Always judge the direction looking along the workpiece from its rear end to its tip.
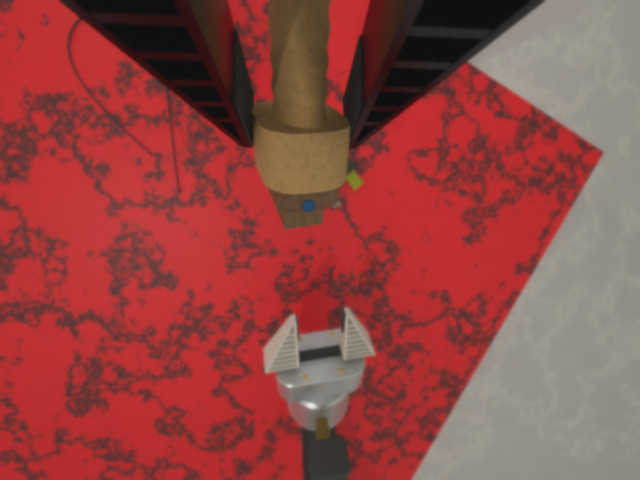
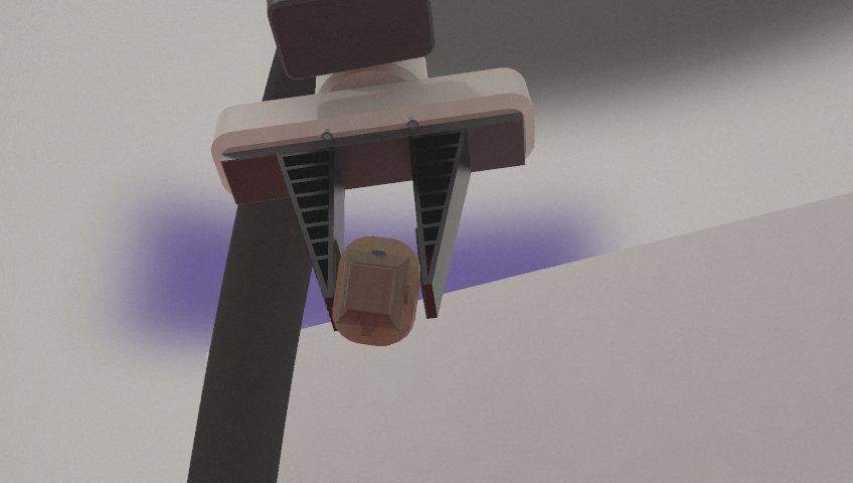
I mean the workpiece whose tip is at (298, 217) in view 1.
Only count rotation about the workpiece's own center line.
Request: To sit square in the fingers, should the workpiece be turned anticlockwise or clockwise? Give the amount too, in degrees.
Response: 15.2° clockwise
